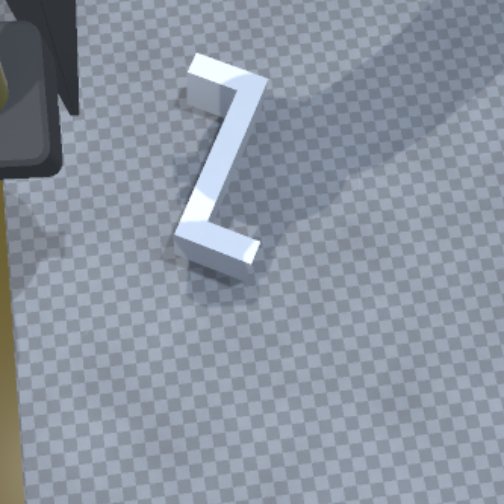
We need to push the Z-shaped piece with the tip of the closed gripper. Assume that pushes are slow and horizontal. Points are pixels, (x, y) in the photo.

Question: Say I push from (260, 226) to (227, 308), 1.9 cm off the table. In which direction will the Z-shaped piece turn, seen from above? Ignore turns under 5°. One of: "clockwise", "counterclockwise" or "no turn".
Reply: clockwise
